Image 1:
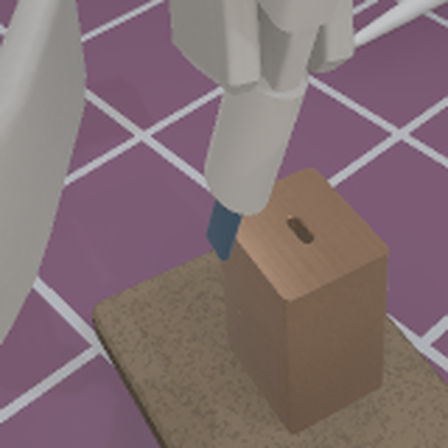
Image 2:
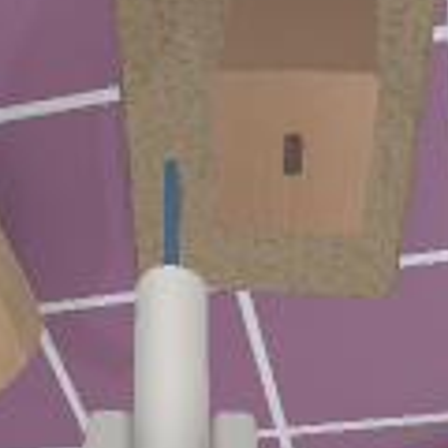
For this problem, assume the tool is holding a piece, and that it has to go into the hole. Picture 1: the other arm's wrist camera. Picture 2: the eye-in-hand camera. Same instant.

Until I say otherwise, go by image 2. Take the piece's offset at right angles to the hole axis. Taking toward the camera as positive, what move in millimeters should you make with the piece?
1.2 mm
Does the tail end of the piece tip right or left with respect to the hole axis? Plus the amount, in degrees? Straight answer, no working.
right, 7°
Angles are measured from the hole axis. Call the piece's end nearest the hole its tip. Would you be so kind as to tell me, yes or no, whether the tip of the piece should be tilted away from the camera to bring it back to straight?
Yes
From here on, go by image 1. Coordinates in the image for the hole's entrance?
(300, 229)
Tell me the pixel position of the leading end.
(217, 246)
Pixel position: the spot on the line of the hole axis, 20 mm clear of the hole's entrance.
(297, 111)
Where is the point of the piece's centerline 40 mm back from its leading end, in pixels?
(281, 31)
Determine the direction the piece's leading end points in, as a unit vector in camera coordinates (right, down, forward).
[-0.21, 0.67, 0.71]
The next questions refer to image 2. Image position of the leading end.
(172, 174)
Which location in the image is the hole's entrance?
(292, 156)
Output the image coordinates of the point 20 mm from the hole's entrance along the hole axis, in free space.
(283, 285)
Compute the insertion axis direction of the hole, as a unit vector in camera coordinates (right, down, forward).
[0.12, -0.76, 0.64]
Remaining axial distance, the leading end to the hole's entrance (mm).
3.7 mm
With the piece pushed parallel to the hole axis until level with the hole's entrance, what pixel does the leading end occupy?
(176, 152)
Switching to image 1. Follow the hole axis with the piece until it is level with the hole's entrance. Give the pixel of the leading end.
(219, 266)
